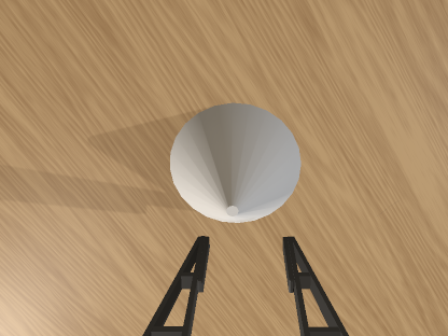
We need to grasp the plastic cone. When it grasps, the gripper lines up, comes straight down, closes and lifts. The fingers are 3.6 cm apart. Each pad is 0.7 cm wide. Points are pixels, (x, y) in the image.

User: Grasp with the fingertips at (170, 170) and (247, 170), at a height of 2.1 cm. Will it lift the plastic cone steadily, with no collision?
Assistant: No.
